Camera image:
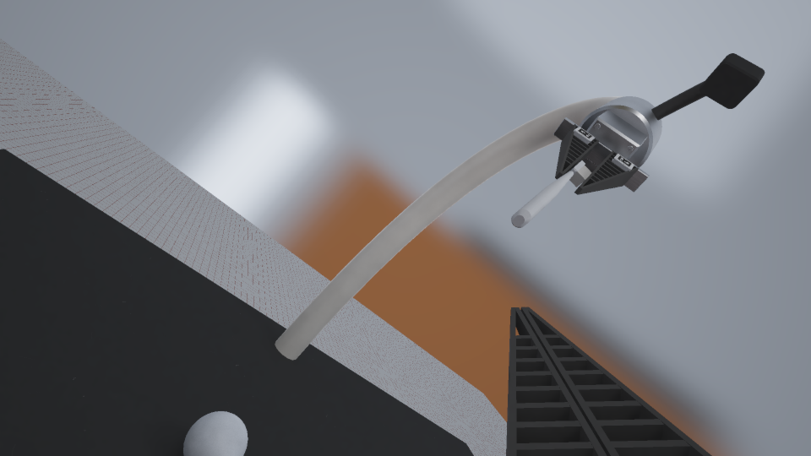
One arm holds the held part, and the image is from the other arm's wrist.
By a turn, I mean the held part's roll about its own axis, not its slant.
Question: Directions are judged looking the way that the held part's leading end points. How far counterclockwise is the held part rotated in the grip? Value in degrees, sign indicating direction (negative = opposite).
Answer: 11
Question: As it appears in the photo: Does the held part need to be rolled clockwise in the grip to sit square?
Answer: no
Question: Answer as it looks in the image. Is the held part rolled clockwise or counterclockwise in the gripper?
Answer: clockwise
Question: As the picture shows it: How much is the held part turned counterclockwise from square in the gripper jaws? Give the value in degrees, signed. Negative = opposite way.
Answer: -11
